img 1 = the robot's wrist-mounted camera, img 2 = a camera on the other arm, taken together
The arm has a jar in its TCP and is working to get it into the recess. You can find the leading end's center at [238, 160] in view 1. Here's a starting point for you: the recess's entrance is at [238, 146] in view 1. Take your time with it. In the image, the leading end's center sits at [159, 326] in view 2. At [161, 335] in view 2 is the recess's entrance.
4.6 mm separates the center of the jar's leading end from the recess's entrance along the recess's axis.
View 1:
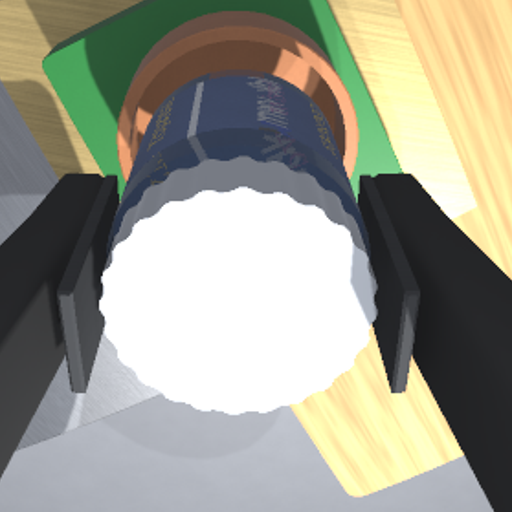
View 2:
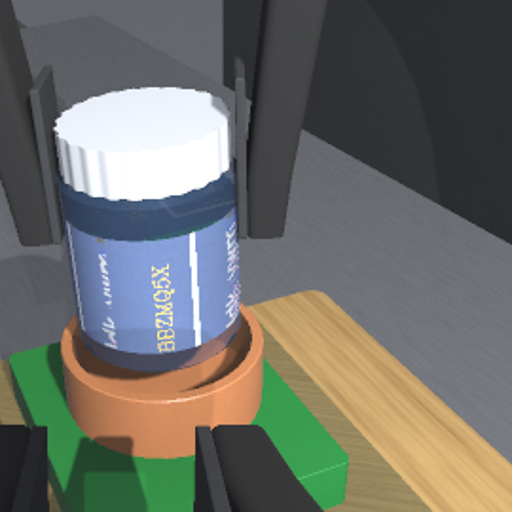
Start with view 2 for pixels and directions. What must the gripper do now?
It's lined up and straight, so guide it straight in.
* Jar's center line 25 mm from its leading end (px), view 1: [238, 206]
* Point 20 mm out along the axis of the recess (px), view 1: [241, 179]
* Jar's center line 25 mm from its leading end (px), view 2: [153, 251]
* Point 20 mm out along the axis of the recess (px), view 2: [158, 277]
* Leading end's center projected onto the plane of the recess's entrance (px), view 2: [160, 339]
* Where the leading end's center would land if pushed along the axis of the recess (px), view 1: [237, 153]
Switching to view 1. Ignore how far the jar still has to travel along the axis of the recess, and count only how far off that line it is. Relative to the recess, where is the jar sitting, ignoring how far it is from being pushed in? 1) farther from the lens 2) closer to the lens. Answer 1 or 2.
1
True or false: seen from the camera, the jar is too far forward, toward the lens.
False
